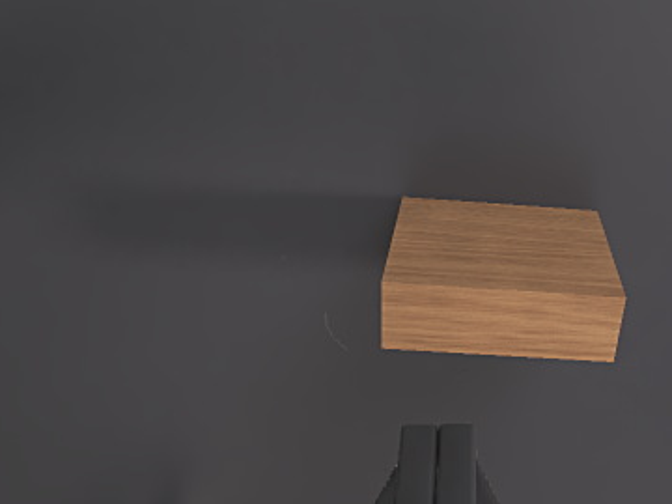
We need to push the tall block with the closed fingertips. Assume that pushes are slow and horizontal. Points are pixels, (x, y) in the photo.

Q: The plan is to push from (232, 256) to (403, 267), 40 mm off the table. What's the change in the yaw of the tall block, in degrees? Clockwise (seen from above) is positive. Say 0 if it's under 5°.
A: 0
